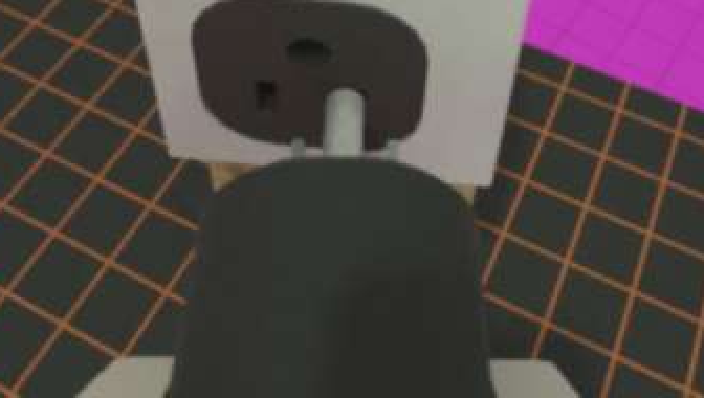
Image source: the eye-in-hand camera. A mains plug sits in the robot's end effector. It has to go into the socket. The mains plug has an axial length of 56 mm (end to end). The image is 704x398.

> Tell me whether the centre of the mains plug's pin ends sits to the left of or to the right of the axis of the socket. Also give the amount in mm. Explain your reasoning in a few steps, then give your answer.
Leading end at [345, 128], socket at [309, 80]
Gap along the axis ≈ 7.8 mm
Pushed straight in, it lands at [352, 80]
Its miss has a component of 41.6 px to the right
Scale that way ≈ 7.13 px/mm
Offset = 41.6 / 7.13 = 5.8 mm
Final answer: right, 5.8 mm
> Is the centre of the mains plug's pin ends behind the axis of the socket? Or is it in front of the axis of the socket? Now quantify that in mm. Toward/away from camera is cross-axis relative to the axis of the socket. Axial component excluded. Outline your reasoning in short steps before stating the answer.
Leading end at [345, 128], socket at [309, 80]
Gap along the axis ≈ 7.8 mm
Pushed straight in, it lands at [352, 80]
Its miss has a component of 6.3 px toward the viewer
Scale that way ≈ 4.3 px/mm
Offset = 6.3 / 4.3 = 1.5 mm
Final answer: in front, 1.5 mm
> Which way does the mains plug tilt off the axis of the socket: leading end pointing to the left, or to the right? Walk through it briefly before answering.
Leading end at [345, 128]
30 mm back along its center line: [335, 350]
If it were straight, that would be at [313, 362]
The difference has a component of 18.9 px to the right
At about 9.21 px/mm, that's 18.9 / 9.21 = 2.1 mm
Its tail end leans asin(2.1 / 30) = 4° that way, so its leading end points to the left
Final answer: left
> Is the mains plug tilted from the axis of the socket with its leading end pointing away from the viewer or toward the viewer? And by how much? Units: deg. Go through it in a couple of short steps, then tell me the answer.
If it were straight, the mains plug would be seen about 56° from end-on
It's seen about 51° from end-on
Its tail end leans 56 - 51 = 5° toward the viewer, so its leading end points away from the viewer
Final answer: away, 5 deg
